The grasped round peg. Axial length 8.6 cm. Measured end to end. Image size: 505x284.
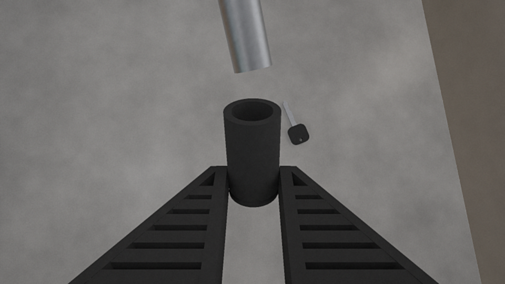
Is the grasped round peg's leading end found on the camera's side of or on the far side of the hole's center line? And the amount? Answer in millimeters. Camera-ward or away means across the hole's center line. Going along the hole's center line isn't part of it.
Far side, 5.0 mm

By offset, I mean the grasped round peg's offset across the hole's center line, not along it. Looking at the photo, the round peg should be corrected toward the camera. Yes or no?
Yes

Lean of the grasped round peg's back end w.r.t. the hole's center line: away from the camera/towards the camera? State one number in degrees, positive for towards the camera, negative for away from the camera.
-16.1

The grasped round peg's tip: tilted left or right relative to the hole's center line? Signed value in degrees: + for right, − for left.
+11.1

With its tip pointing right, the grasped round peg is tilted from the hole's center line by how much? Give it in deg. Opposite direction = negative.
+11.1
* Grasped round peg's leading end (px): x=253, y=68
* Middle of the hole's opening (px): x=252, y=110
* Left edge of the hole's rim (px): x=230, y=111
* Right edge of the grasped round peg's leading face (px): x=272, y=64
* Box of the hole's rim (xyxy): [230, 101, 273, 121]
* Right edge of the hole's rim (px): x=273, y=110
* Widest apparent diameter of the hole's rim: 42 px
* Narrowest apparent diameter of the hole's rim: 20 px
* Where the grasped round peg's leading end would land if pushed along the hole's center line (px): x=253, y=102
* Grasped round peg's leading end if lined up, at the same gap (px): x=251, y=75
